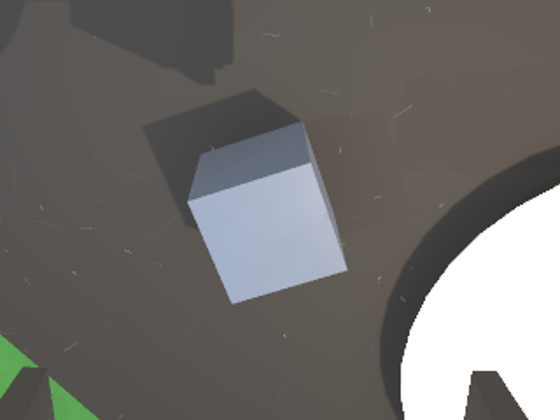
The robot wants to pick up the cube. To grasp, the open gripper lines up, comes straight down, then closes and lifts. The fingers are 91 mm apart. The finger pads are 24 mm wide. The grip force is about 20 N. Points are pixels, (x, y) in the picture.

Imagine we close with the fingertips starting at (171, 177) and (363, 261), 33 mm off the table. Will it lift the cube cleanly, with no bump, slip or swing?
Yes.
